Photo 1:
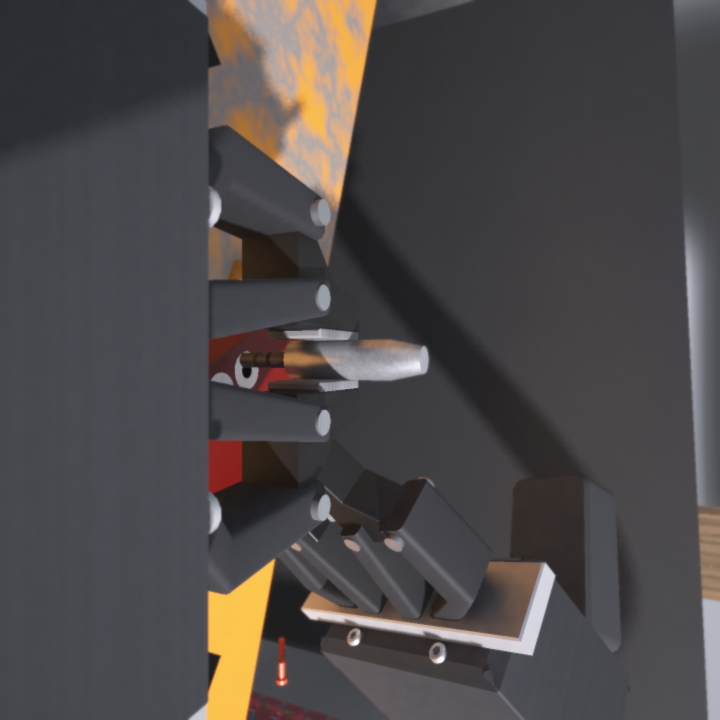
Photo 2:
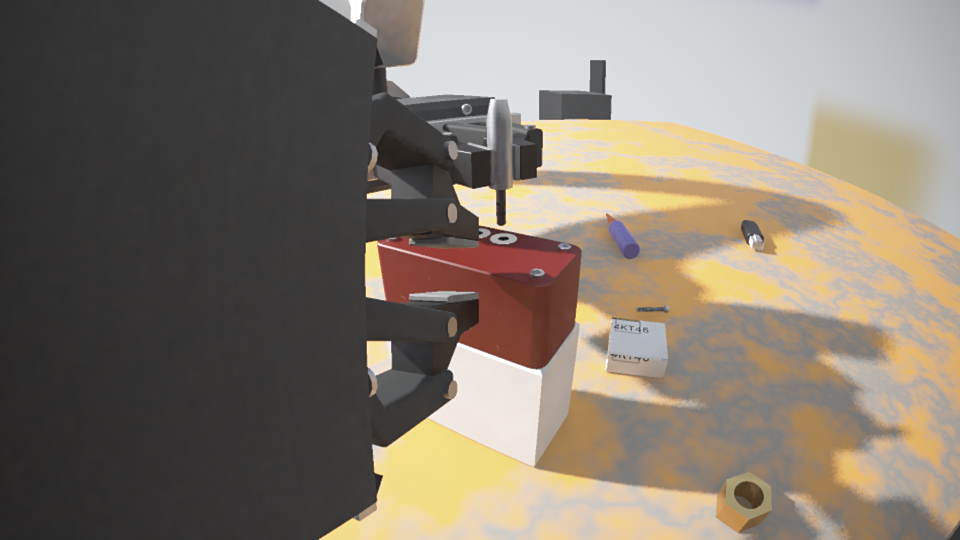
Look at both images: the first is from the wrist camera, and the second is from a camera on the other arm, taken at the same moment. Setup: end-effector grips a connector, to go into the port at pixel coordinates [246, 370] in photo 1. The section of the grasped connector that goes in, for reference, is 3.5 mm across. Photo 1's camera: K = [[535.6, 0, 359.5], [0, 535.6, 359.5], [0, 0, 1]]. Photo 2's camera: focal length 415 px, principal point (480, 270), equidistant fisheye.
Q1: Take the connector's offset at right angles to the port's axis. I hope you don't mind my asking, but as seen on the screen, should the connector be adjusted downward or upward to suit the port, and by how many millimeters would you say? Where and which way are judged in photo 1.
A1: Downward, 3 mm
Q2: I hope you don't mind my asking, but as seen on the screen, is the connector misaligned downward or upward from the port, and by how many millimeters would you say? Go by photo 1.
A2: Upward, 3 mm
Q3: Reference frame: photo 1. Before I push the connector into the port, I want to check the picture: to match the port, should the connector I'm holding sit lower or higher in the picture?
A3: lower
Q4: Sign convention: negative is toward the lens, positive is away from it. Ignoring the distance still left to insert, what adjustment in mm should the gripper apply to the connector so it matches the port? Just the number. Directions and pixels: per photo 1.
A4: 5
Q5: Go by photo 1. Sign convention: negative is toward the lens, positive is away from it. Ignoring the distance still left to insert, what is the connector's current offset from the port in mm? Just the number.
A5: -5
